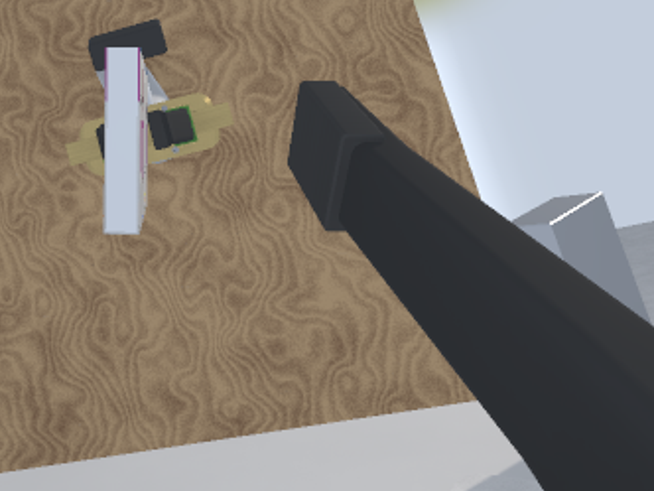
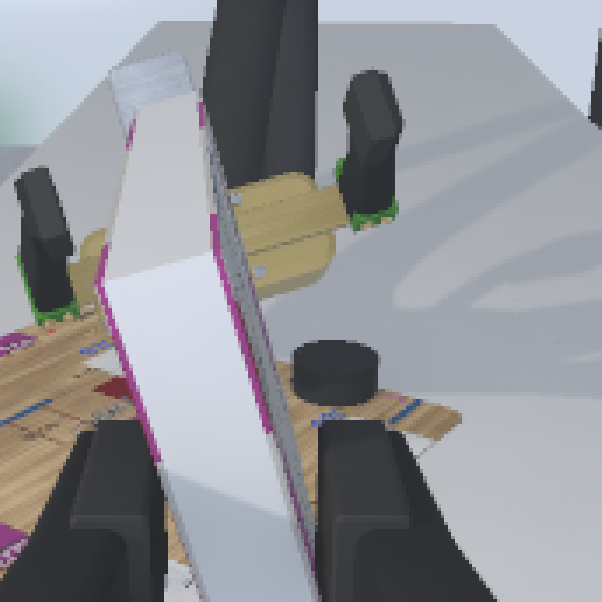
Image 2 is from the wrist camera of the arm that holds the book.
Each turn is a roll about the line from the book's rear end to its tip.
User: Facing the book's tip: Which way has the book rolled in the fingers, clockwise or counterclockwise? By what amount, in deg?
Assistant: clockwise, 15 deg
